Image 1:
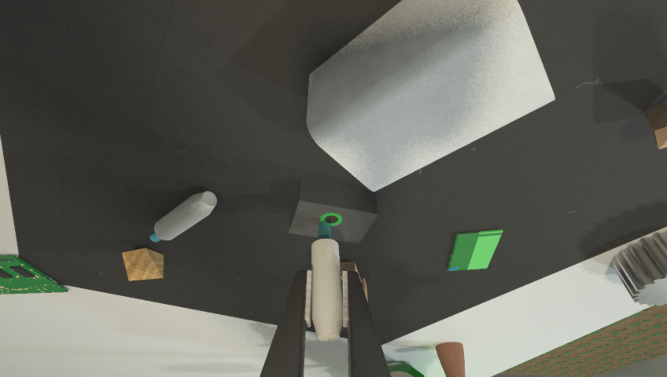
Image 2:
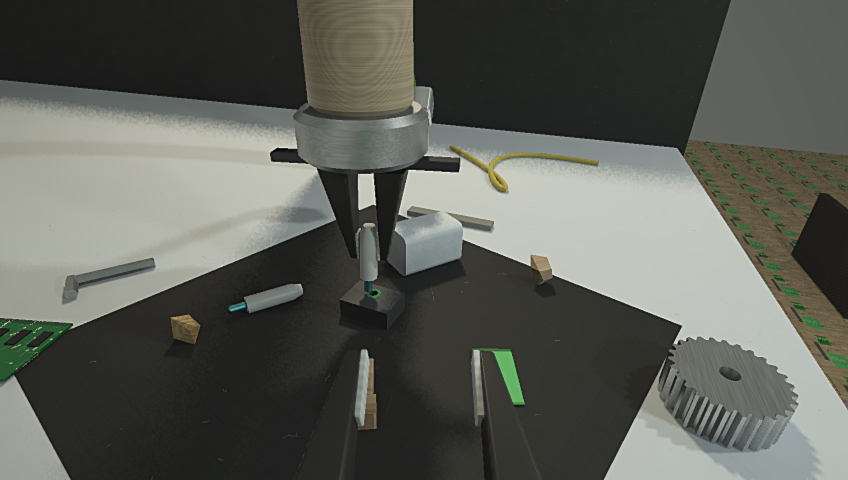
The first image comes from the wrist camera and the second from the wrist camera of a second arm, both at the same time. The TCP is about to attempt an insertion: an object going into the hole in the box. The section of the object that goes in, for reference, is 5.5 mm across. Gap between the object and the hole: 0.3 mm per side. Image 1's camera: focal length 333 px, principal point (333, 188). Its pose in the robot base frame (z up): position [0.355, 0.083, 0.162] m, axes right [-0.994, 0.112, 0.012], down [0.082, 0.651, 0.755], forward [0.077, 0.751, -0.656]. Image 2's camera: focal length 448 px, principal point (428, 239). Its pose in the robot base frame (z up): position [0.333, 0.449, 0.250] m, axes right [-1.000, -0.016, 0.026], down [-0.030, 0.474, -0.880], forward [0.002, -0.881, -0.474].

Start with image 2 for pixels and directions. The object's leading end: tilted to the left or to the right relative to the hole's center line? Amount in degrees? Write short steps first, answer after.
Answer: Leading end at (368, 290)
30 mm back along its center line: (368, 251)
If it were straight, that would be at (366, 251)
The difference has a component of 2.4 px to the right
At about 1.59 px/mm, that's 2.4 / 1.59 = 1.5 mm
Its tail end leans asin(1.5 / 30) = 3° that way, so its leading end points to the left
So: 3 deg left
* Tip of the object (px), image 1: (324, 225)
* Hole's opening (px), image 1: (331, 219)
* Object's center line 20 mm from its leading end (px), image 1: (325, 265)
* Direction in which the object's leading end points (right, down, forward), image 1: [-0.05, -0.73, 0.68]
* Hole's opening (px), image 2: (373, 293)
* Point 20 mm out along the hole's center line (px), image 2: (372, 267)
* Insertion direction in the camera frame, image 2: [-0.03, 0.88, 0.47]
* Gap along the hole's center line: 2.3 mm
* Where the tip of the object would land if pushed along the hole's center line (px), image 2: (368, 293)
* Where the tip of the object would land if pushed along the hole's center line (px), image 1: (324, 221)

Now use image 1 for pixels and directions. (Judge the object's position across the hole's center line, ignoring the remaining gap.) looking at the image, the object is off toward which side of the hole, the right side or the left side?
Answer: the left side

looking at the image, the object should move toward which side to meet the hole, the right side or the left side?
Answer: the right side
